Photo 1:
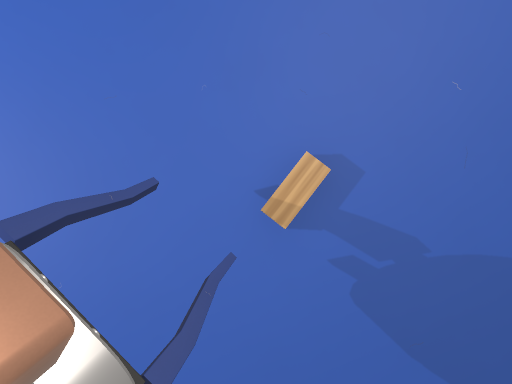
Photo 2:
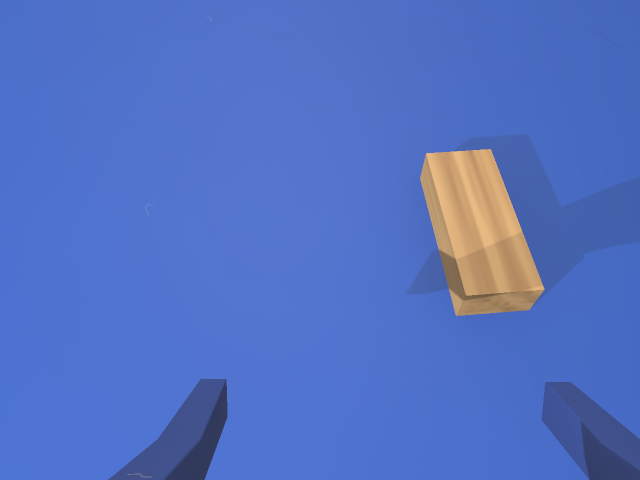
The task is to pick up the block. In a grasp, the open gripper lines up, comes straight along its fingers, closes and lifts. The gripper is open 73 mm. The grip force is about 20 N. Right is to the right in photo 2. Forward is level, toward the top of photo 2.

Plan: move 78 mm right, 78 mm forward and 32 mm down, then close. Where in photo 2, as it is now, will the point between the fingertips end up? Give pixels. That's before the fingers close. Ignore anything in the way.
(572, 213)

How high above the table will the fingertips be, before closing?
8 mm

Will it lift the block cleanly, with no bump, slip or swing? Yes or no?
No

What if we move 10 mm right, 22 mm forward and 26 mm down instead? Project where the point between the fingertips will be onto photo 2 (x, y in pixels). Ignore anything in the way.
(402, 351)

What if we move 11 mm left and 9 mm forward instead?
(337, 361)

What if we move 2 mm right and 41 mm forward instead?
(381, 252)

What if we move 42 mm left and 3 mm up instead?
(199, 396)

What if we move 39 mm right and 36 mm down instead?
(507, 437)
